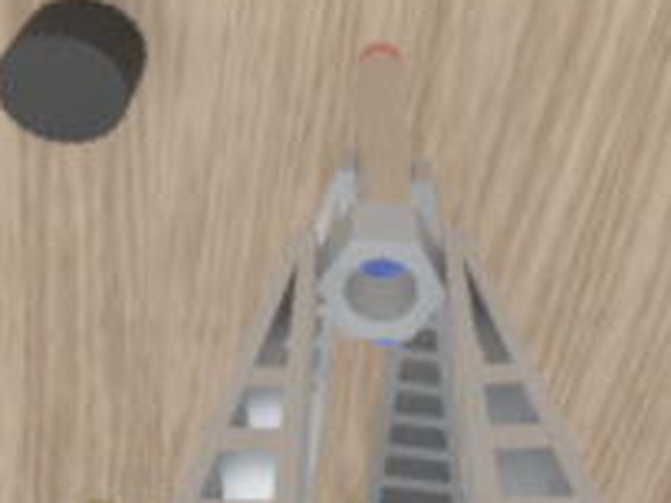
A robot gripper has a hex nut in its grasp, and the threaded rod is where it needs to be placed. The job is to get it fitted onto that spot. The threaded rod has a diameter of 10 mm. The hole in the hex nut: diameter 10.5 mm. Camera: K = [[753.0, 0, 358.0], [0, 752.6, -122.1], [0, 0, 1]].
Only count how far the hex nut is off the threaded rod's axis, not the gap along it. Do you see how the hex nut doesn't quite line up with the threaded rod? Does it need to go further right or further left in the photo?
It needs to go further right.
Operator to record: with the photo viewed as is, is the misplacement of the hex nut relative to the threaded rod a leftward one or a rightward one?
Leftward
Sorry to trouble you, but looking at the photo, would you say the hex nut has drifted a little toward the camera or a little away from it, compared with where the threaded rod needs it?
toward
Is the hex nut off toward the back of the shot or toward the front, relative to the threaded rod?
Toward the front
